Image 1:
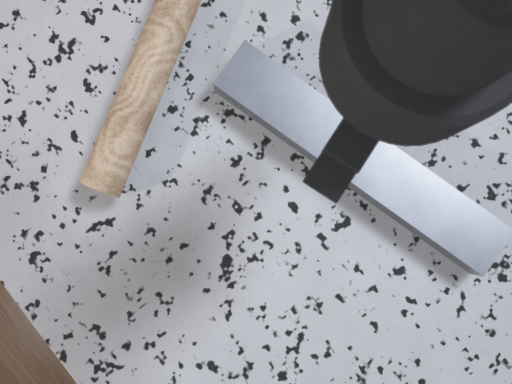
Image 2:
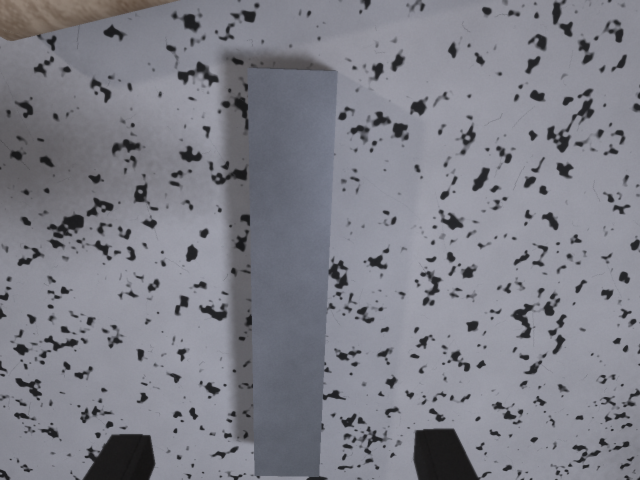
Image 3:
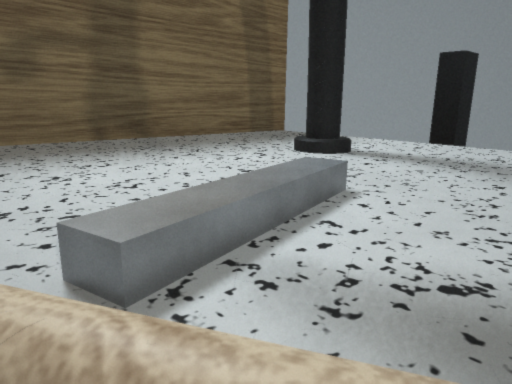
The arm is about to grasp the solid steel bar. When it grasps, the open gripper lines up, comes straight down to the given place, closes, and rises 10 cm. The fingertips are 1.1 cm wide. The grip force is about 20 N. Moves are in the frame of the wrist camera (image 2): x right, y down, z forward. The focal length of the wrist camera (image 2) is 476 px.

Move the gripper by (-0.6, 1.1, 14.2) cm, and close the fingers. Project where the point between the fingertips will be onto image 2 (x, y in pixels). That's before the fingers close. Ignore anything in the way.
(292, 358)

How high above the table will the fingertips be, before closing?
1.4 cm

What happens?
It swings in the fingers, since they grip too far from its center of mass.

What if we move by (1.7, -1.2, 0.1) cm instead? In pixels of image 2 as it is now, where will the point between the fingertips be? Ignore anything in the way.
(346, 402)
